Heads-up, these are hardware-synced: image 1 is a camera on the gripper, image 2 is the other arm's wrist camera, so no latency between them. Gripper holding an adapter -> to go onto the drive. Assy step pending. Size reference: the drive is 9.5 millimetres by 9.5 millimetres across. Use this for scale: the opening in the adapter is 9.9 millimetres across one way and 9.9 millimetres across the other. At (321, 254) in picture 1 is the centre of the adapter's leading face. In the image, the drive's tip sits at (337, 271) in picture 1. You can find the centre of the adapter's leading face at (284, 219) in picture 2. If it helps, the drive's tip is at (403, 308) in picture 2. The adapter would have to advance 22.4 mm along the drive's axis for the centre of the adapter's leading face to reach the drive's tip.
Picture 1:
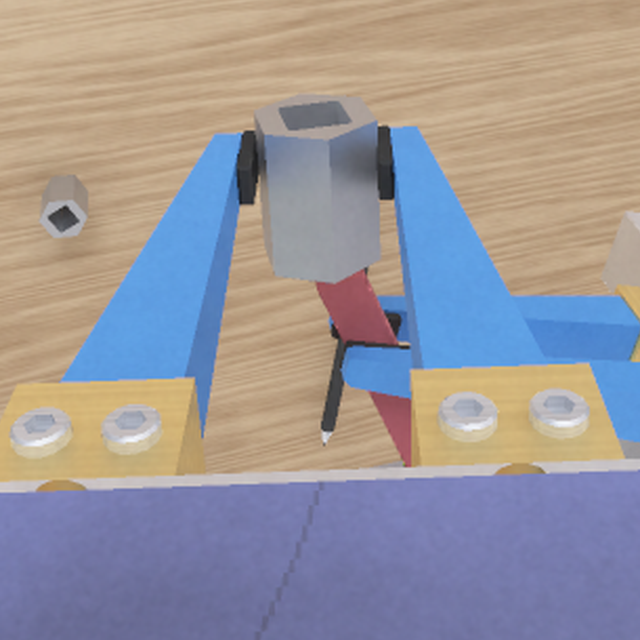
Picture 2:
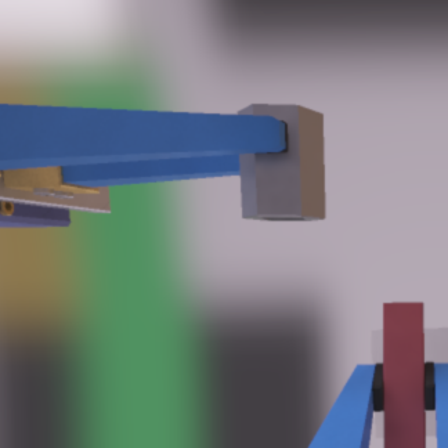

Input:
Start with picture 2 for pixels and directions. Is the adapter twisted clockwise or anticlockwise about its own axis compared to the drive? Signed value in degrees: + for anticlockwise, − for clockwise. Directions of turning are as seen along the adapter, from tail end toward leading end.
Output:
5
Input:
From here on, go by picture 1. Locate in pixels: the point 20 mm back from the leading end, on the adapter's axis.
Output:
(315, 141)
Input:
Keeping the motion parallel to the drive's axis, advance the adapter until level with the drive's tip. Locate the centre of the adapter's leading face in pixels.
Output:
(370, 353)
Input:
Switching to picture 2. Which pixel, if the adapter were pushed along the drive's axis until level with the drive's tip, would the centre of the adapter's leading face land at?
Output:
(282, 308)
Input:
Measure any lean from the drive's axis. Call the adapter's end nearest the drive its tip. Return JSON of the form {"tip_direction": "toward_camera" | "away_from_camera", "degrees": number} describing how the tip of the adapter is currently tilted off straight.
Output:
{"tip_direction": "away_from_camera", "degrees": 20}
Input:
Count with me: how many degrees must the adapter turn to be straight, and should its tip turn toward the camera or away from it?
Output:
20 degrees, toward the camera.
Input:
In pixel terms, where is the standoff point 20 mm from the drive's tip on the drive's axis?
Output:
(402, 229)
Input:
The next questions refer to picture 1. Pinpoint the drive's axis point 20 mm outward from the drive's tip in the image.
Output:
(297, 191)
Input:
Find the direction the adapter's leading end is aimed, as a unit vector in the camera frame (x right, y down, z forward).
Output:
[0.04, 0.91, 0.42]
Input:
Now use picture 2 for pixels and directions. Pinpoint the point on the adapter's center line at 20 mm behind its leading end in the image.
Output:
(281, 132)
